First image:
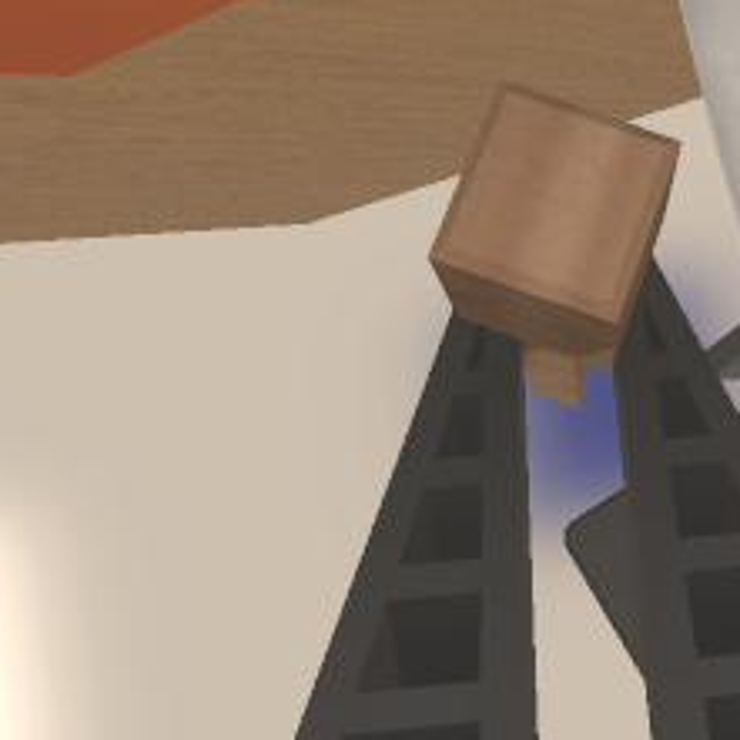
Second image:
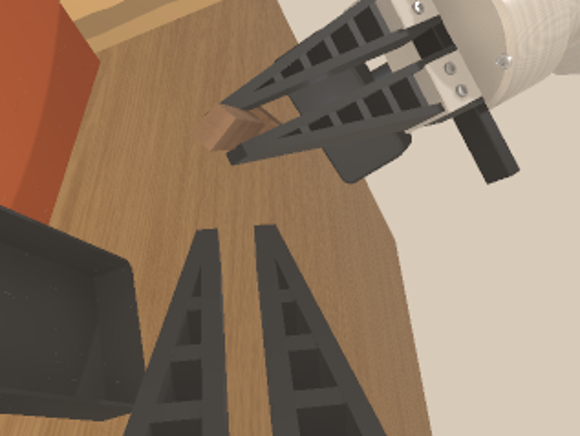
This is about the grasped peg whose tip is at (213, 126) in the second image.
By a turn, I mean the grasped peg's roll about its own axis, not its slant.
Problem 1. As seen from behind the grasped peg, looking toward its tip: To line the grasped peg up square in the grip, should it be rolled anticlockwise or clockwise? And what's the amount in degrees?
24° anticlockwise

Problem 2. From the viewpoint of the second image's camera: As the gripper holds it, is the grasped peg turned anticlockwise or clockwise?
anticlockwise

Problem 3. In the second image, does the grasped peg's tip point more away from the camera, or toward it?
toward
